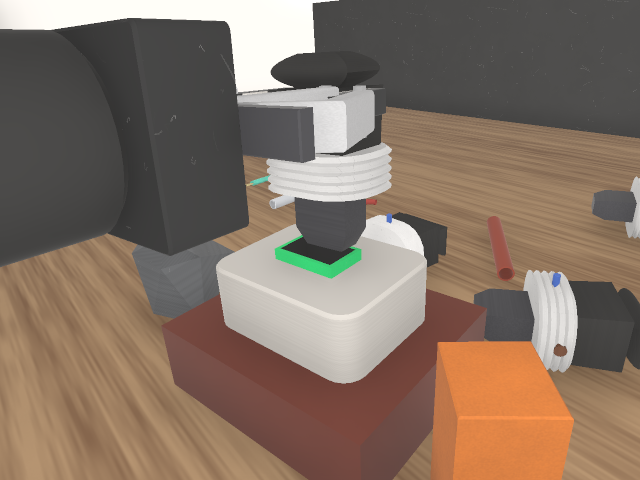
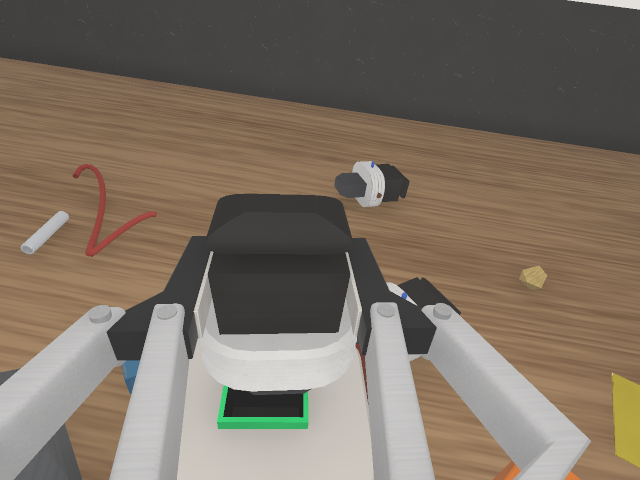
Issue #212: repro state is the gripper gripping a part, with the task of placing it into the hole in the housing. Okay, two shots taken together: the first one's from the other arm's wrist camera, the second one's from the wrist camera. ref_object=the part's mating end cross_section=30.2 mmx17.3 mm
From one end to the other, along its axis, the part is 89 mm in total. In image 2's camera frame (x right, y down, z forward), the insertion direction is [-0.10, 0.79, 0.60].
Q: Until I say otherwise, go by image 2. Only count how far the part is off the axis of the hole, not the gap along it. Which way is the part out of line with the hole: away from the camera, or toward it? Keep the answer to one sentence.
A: It is out of line away from the camera.
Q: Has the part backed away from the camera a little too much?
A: Yes
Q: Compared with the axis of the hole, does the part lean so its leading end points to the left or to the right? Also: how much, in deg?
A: right, 2°
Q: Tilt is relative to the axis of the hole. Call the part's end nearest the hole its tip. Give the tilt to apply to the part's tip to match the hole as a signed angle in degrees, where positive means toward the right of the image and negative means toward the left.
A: -2°
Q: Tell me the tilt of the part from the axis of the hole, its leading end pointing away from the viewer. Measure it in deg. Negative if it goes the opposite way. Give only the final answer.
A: -3
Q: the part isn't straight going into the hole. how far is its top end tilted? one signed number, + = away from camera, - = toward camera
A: +3°
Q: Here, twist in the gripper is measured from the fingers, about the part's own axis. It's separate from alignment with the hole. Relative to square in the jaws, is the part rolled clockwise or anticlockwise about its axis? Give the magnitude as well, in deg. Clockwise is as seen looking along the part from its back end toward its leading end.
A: 0°
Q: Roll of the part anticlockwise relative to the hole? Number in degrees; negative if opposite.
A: 2
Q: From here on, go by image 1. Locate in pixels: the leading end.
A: [331, 243]
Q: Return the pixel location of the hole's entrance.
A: [317, 248]
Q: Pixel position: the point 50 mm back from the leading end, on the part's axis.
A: [327, 143]
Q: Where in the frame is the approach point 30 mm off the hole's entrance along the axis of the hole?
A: [313, 192]
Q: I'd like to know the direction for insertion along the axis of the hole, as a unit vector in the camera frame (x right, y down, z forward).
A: [0.06, 0.91, 0.41]
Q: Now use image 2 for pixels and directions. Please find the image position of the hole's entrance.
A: [265, 394]
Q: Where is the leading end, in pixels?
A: [279, 381]
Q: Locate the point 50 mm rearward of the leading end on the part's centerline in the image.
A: [280, 298]
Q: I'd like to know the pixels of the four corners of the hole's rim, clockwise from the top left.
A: [230, 372], [303, 373], [303, 417], [223, 416]
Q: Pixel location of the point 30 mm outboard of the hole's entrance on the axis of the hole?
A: [266, 352]
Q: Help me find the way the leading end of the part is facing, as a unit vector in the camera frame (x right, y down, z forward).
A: [-0.07, 0.82, 0.56]
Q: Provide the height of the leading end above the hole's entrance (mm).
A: 3 mm
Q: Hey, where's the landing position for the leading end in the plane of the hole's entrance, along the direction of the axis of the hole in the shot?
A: [279, 385]
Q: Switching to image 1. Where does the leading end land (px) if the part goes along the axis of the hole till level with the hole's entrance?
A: [331, 248]
